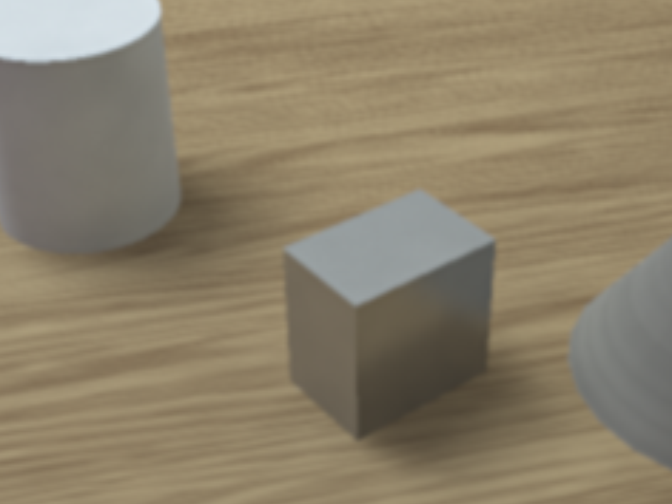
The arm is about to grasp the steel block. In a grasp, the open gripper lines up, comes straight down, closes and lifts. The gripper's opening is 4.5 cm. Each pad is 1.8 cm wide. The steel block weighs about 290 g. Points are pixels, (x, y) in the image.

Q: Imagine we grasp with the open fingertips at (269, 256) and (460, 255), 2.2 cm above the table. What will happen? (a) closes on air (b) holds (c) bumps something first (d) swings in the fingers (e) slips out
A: c
